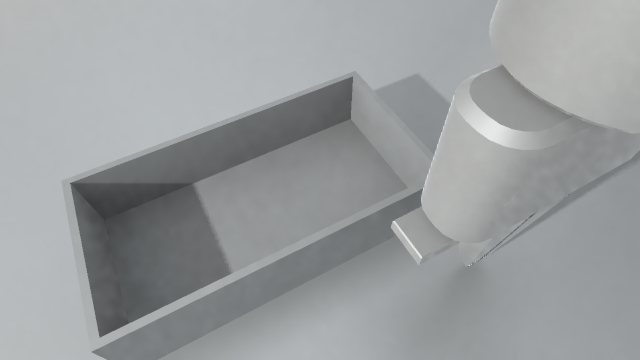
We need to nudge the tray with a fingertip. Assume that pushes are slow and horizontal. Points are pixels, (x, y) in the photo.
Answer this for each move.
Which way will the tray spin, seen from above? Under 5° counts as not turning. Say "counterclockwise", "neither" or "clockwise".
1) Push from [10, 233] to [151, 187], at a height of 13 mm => clockwise
